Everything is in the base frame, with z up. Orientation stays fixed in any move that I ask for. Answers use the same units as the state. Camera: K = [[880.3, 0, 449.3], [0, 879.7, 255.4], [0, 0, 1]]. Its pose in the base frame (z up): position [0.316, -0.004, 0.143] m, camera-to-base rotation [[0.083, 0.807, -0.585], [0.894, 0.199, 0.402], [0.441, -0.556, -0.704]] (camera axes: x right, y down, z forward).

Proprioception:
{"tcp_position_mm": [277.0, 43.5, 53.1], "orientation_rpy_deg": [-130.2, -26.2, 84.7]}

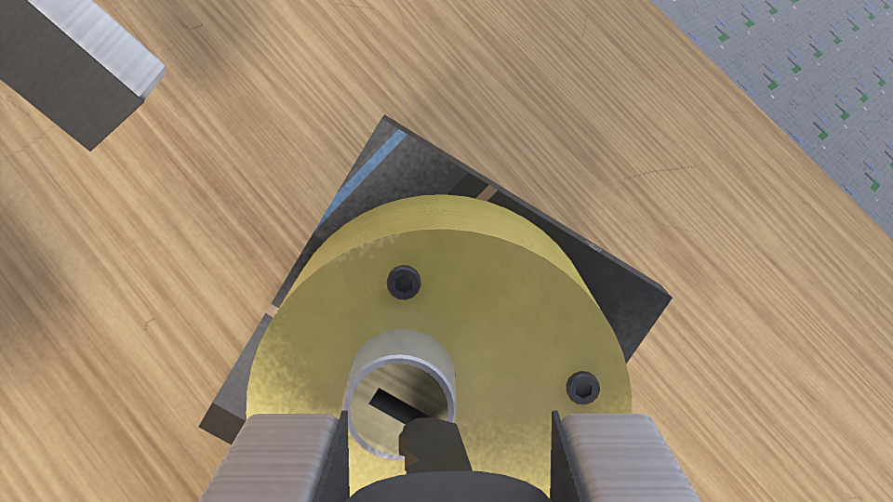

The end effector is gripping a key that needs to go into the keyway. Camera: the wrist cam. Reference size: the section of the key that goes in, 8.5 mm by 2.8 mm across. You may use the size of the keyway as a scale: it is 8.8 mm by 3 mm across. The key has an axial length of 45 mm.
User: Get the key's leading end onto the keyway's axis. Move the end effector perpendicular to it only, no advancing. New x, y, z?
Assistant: [275.5, 39.5, 52.7]
